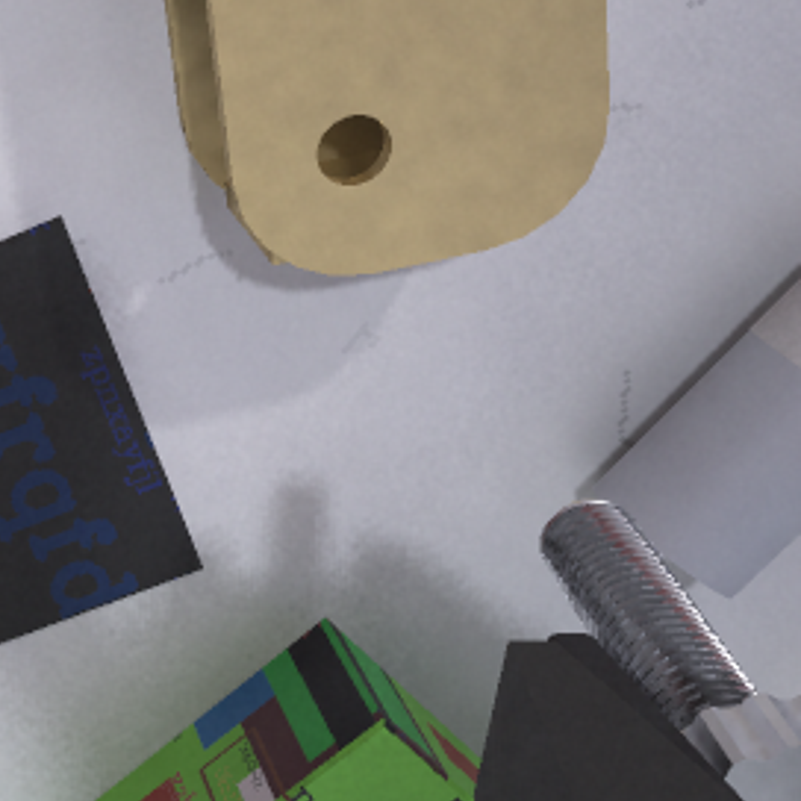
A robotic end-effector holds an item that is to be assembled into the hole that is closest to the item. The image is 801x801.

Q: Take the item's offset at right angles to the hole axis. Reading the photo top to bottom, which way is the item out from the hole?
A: Toward the bottom

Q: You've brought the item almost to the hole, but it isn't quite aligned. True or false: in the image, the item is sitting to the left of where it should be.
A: True

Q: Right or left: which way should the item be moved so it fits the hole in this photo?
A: right

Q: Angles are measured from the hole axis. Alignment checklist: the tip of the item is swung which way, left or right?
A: right

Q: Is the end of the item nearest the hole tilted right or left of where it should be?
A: right

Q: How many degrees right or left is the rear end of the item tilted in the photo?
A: 6.1° left.
